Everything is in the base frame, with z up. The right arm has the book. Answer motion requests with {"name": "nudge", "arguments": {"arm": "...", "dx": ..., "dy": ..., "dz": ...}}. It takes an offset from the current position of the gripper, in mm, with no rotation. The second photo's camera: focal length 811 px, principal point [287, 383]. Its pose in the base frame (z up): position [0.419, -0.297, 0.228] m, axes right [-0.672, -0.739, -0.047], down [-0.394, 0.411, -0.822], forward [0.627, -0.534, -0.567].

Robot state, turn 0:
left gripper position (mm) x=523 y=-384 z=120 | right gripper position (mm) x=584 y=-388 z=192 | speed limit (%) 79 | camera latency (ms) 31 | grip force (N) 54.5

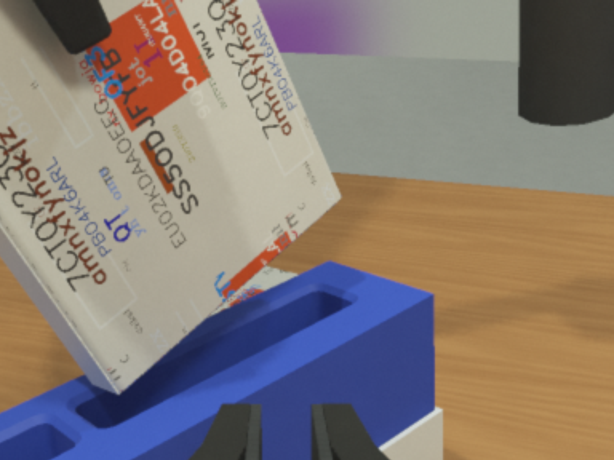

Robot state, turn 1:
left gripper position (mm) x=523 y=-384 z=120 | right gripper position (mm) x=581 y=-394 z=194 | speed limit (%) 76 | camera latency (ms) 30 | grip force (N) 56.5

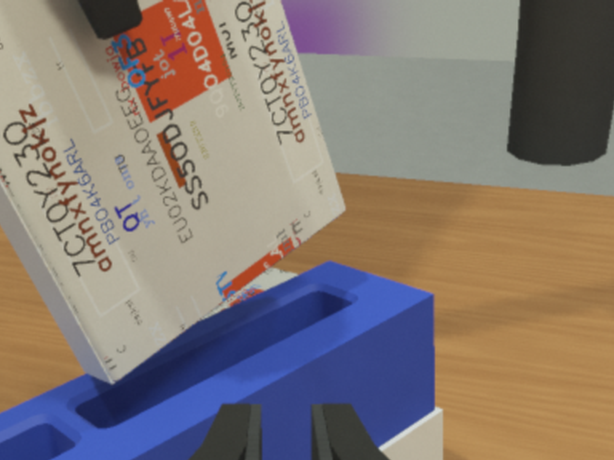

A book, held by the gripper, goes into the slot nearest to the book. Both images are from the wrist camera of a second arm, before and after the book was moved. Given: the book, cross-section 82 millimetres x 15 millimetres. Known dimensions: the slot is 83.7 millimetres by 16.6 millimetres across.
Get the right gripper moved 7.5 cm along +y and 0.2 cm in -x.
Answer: {"name": "nudge", "arguments": {"arm": "right", "dx": -2, "dy": 75, "dz": 0}}

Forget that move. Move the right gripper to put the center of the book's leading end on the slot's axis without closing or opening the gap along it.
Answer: {"name": "nudge", "arguments": {"arm": "right", "dx": 0, "dy": 3, "dz": 0}}

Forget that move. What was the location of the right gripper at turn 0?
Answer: x=584 y=-388 z=192
